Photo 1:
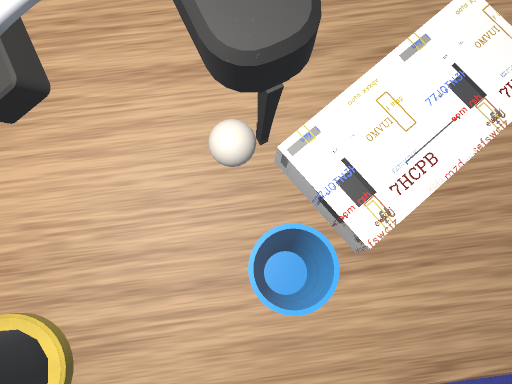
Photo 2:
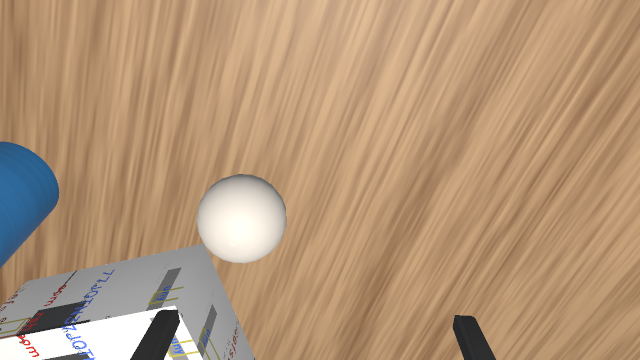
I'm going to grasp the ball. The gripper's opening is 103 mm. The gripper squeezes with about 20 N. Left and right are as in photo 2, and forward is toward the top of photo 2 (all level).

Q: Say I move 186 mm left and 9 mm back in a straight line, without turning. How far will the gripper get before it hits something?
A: About 73 mm
